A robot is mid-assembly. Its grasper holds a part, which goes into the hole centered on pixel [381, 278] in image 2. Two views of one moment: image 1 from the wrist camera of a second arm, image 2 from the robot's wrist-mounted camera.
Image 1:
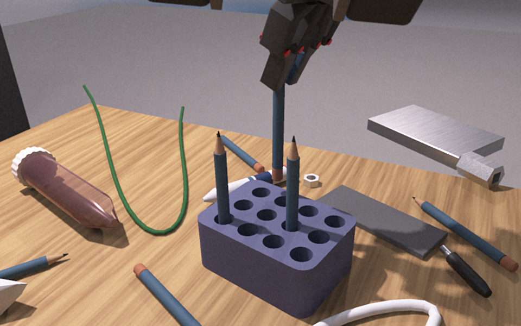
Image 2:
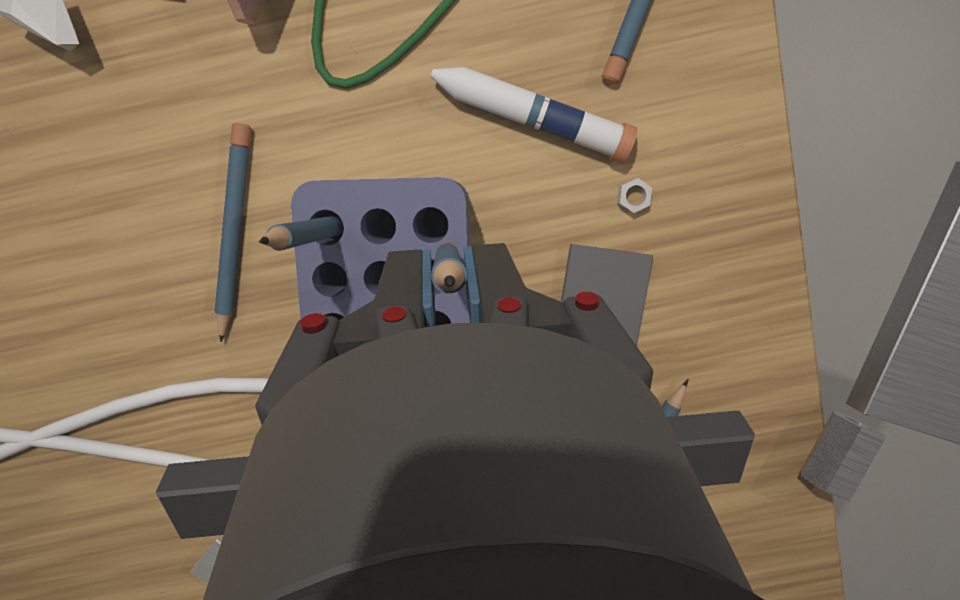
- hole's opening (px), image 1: (266, 214)
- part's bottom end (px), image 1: (277, 179)
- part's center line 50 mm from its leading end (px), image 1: (278, 111)
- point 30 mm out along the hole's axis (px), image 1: (266, 175)
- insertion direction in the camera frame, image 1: [0.02, 0.88, 0.48]
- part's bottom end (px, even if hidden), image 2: (447, 252)
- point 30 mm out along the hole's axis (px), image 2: (364, 291)
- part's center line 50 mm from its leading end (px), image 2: (448, 263)
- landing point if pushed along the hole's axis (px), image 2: (449, 249)
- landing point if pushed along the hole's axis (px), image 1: (277, 192)
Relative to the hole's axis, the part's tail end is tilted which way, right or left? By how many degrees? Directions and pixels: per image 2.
right, 5 degrees
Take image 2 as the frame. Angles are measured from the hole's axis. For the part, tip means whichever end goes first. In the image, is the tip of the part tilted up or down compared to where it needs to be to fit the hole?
down
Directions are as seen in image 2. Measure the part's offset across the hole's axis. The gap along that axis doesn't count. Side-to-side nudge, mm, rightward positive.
-26.4 mm
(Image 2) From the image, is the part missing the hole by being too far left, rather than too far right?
No
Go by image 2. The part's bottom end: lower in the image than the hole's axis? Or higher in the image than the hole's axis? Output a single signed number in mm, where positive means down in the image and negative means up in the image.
-11.1
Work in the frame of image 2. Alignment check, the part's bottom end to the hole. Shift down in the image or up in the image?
down
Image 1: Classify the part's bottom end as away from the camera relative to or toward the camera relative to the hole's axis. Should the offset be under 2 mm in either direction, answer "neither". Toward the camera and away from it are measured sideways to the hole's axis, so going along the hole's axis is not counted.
away
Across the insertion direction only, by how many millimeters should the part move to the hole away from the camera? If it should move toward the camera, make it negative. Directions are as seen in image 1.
-27.7 mm
